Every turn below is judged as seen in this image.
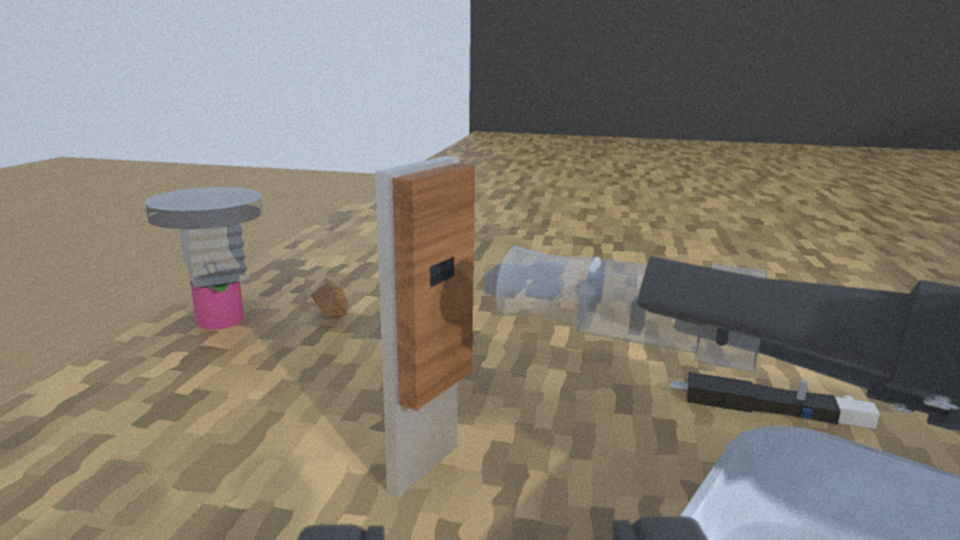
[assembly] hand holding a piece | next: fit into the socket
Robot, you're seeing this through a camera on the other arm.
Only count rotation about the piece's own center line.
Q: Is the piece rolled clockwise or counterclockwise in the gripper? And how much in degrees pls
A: 26° counterclockwise
